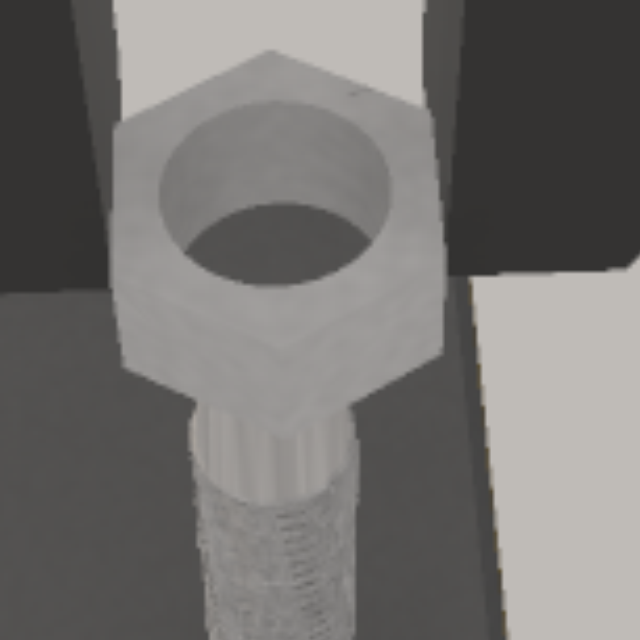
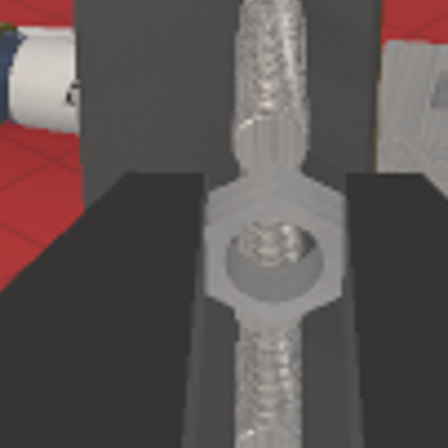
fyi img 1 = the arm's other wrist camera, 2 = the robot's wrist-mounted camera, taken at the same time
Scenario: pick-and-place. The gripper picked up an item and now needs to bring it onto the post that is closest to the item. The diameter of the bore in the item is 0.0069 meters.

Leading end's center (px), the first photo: (280, 290)
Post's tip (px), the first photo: (273, 429)
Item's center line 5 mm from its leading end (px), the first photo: (275, 192)
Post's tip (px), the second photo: (270, 147)
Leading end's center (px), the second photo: (275, 225)
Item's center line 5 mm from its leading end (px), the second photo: (274, 261)
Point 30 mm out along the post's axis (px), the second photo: (266, 390)
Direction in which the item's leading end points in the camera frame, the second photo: [0.03, -0.31, 0.95]
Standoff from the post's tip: 9.9 mm
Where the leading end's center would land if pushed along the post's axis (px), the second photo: (275, 155)
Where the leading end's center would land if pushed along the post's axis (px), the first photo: (286, 447)
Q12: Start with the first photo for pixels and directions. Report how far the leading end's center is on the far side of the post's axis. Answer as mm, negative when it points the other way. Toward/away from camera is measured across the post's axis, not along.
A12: -0.7
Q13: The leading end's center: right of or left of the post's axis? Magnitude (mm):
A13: 0.4 mm right
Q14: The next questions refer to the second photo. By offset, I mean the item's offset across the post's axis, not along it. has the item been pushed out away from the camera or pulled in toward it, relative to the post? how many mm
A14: pushed out away from the camera, 0.7 mm
